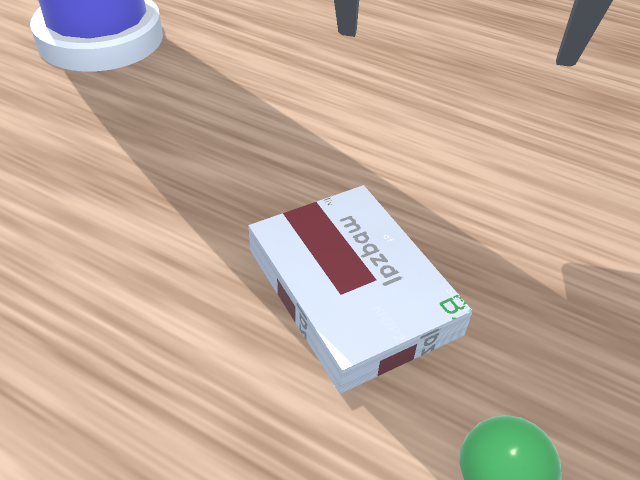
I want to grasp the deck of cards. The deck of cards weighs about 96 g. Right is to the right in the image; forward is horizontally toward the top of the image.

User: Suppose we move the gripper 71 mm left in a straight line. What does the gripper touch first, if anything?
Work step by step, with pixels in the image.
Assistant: Path of the gripper's tip: (453, 48) to (264, 42)
Height above the table: 123 mm to 123 mm
Nothing is in the way.
Answer: Nothing
